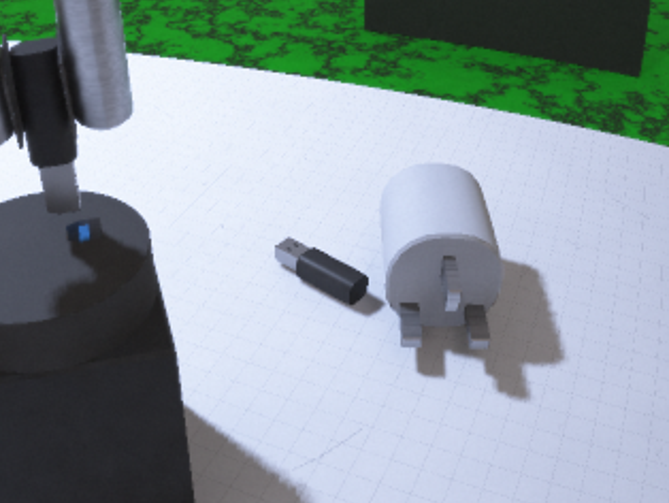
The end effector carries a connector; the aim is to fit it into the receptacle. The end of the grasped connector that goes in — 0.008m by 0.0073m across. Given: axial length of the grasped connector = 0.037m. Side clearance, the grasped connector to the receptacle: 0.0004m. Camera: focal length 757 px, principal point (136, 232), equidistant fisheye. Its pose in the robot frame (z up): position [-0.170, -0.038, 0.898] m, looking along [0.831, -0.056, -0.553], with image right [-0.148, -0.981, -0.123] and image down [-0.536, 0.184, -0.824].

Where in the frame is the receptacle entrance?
(83, 230)
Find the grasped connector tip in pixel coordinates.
(64, 205)
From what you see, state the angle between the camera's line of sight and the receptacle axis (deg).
57°
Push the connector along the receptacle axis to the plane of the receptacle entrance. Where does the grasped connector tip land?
(69, 231)
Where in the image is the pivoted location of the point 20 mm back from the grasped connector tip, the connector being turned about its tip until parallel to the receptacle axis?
(48, 124)
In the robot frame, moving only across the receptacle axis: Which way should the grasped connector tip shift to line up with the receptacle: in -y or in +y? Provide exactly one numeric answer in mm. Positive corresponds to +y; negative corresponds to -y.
-3.2
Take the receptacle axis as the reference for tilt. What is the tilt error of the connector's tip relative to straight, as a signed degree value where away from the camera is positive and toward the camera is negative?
-4°
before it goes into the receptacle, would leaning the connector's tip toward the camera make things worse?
yes
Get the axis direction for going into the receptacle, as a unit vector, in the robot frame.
[0.00, 0.00, -1.00]
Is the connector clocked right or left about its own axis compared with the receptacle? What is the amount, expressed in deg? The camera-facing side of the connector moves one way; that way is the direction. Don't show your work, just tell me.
left, 2°
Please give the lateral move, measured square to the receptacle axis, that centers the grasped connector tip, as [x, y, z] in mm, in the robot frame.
[-0.5, -3.2, 0.0]
